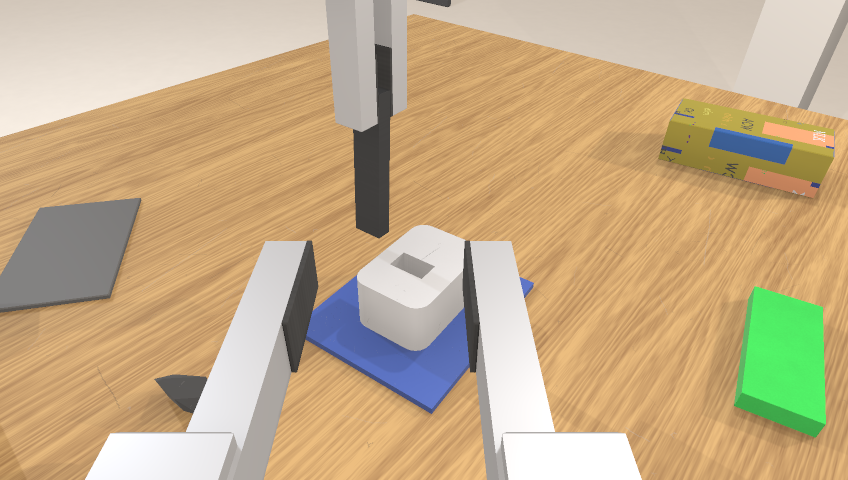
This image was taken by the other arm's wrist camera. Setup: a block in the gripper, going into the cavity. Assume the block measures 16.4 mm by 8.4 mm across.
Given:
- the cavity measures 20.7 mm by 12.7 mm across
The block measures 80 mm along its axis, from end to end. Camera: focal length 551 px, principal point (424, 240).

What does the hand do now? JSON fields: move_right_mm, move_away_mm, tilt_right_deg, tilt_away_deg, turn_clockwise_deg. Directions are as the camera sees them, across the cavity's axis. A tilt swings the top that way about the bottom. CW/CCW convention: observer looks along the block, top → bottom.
{"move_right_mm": 21.3, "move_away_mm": -17.3, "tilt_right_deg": -2, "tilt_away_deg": -2, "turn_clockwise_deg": -1}

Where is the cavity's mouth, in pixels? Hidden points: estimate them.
(412, 265)

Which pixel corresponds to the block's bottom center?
(372, 230)

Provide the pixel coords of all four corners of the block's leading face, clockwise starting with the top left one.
(355, 228), (365, 221), (388, 232), (379, 238)

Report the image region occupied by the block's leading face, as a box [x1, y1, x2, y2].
[355, 221, 388, 238]

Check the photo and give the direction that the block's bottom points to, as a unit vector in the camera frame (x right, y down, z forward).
[-0.05, 0.82, 0.57]

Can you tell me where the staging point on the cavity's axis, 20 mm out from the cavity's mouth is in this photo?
(412, 235)

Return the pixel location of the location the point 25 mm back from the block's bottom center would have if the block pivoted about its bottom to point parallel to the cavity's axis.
(370, 191)
